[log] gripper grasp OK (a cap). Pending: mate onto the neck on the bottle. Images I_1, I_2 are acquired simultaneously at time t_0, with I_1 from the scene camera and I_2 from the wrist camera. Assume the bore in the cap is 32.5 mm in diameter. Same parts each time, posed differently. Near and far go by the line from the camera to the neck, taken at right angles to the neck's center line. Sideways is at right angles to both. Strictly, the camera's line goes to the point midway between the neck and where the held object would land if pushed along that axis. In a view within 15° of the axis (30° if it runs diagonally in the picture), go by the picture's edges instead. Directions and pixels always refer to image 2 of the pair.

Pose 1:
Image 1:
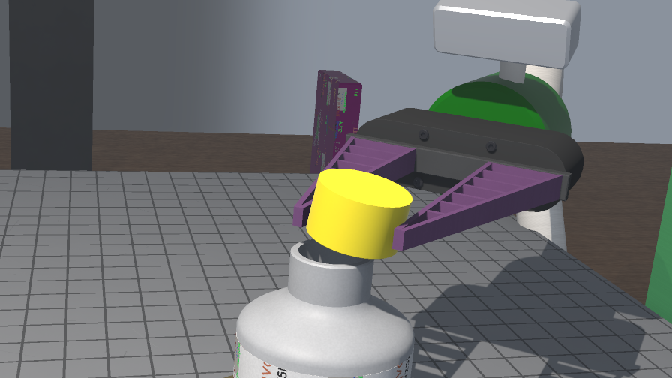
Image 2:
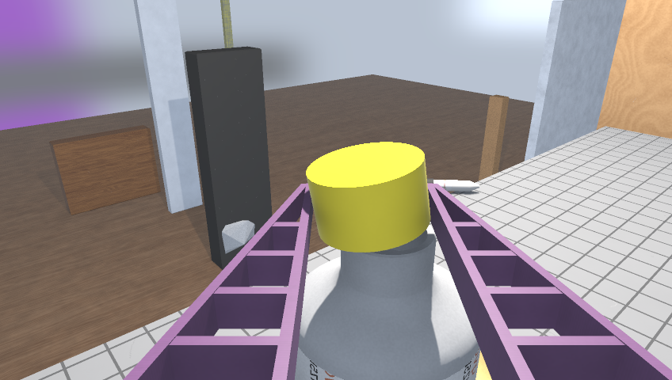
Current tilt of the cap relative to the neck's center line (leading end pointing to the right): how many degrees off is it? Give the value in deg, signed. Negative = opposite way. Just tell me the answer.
10
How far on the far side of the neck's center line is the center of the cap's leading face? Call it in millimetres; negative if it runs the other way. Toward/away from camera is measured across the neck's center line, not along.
-5.3

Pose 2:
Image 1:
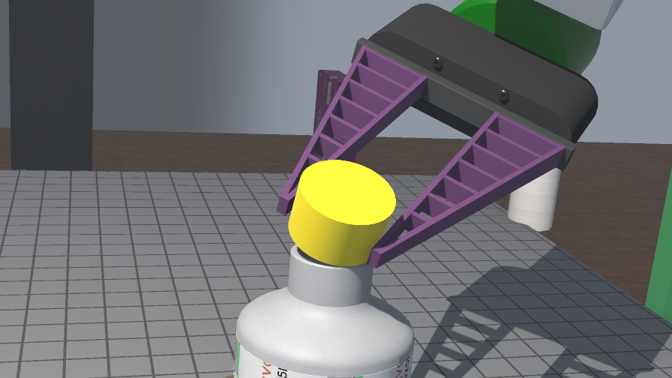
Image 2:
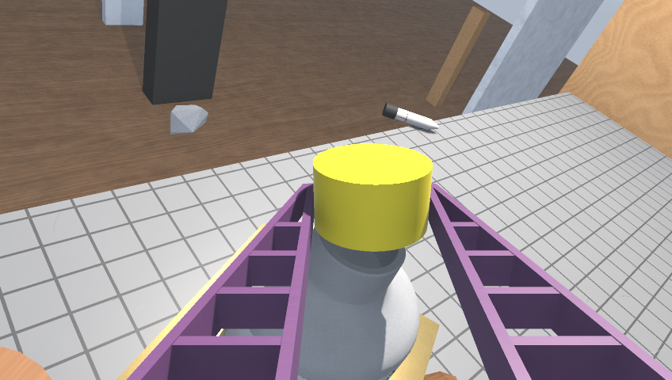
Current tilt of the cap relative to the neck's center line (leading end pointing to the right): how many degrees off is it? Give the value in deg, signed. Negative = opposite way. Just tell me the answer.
22
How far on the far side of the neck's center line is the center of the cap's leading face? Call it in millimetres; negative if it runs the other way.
-0.5

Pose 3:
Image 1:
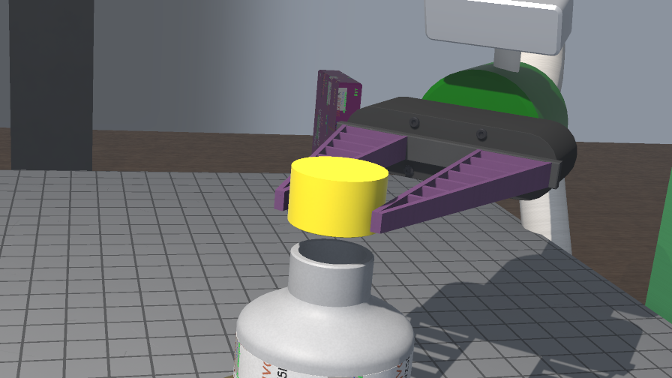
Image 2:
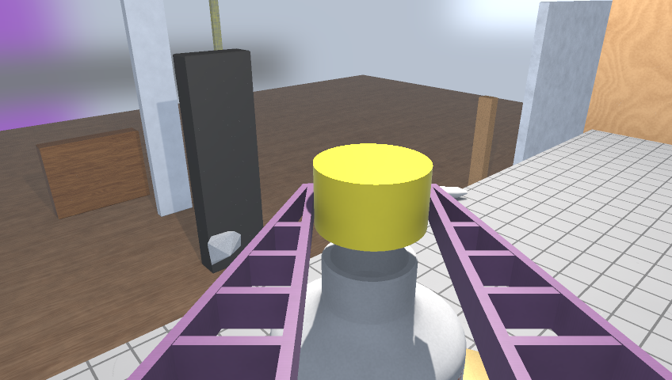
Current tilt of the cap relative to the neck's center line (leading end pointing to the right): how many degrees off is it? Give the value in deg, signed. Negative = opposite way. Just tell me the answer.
0
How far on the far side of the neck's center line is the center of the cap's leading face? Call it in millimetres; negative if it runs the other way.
0.0

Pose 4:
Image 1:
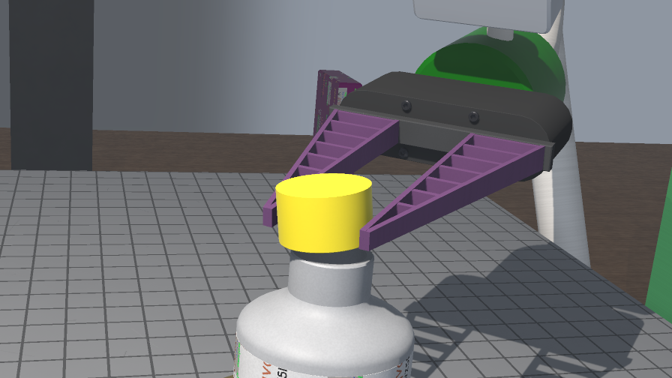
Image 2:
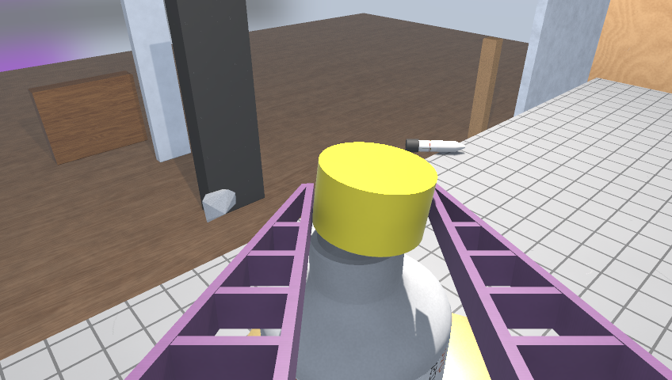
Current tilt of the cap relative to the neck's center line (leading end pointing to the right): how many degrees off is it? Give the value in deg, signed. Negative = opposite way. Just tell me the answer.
-7
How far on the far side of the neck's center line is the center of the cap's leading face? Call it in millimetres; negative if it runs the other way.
-0.2

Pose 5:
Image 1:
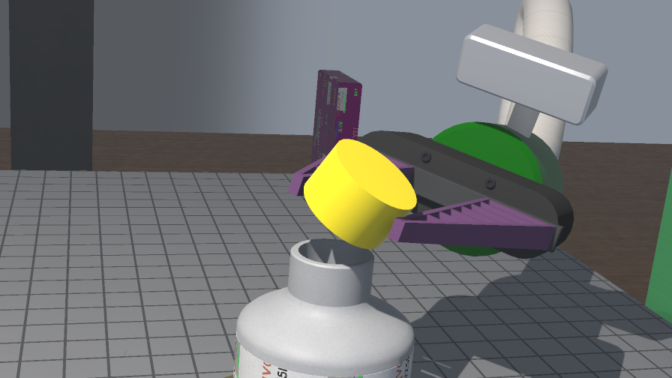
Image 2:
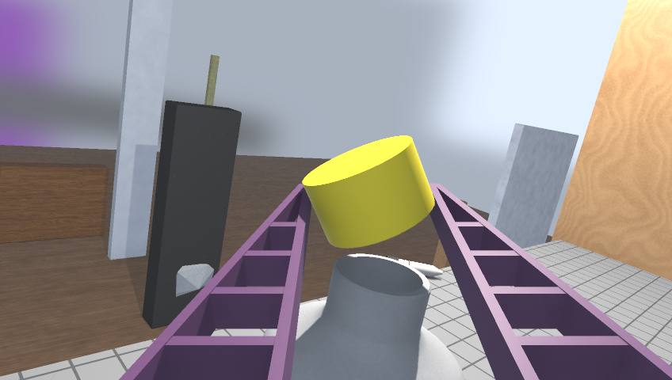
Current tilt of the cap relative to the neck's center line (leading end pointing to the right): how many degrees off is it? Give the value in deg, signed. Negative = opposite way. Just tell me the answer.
32
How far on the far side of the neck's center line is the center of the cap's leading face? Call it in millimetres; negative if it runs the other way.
1.7
